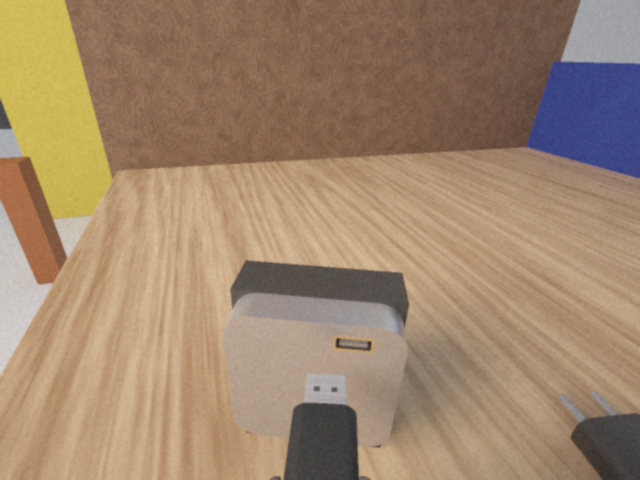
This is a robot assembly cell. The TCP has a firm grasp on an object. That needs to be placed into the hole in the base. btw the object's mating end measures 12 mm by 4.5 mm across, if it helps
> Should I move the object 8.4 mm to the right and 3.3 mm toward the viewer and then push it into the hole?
Yes. It's already straight, so go ahead.

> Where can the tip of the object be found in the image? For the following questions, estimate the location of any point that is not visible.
(326, 378)

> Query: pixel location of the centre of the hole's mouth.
(353, 344)

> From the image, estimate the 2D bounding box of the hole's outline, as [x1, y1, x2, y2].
[335, 337, 372, 351]

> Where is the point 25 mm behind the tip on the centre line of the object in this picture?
(322, 461)

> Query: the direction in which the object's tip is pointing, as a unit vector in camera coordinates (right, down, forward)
[0.06, -0.49, 0.87]

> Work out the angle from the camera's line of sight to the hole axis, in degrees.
45 deg

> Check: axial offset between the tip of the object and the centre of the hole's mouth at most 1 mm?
no

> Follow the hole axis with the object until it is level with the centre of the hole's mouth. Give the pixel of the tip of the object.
(328, 349)

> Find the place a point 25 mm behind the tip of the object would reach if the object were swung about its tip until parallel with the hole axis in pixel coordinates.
(318, 460)
